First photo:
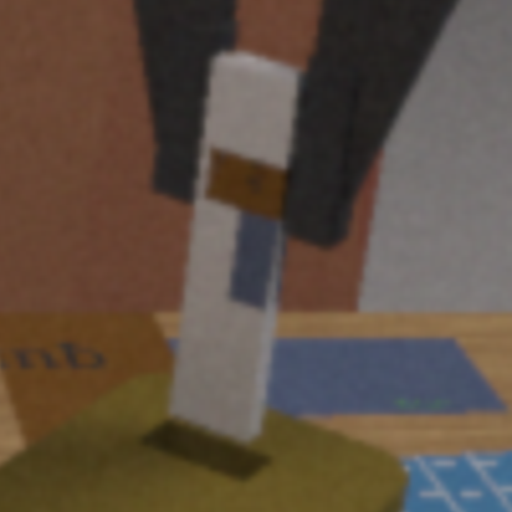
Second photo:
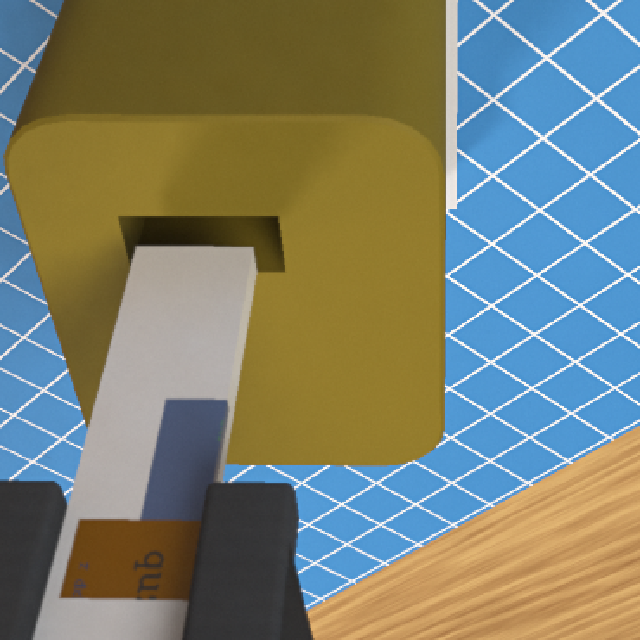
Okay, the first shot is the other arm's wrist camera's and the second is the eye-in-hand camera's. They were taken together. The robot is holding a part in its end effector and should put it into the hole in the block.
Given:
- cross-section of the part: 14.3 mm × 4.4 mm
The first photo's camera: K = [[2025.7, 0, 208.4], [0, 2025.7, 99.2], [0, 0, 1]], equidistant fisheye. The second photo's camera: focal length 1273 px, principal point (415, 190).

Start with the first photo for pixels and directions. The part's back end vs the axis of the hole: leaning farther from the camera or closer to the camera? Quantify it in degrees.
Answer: 0.0°
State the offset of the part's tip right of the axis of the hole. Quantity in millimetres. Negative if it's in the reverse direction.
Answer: 1
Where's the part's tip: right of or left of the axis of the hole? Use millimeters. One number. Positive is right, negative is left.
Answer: 1
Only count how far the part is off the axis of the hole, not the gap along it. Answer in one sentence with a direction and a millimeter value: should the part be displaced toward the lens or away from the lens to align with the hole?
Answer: It should be displaced 2 mm toward the lens.
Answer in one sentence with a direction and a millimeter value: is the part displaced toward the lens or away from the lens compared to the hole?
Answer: It is displaced 2 mm away from the lens.
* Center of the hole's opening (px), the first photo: (205, 450)
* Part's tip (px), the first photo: (214, 428)
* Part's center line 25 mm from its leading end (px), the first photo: (232, 287)
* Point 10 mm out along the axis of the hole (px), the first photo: (213, 395)
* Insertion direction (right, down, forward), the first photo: [-0.12, 0.94, 0.33]
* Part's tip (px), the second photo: (198, 253)
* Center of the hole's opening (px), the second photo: (203, 244)
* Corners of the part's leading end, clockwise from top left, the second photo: (147, 246), (247, 247), (249, 260), (150, 259)
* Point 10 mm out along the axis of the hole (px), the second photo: (191, 303)
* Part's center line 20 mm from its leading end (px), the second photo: (170, 382)
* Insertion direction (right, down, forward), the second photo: [0.02, -0.68, 0.73]
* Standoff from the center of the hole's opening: 3 mm
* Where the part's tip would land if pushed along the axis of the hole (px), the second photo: (202, 234)
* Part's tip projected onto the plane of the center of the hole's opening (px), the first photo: (211, 446)
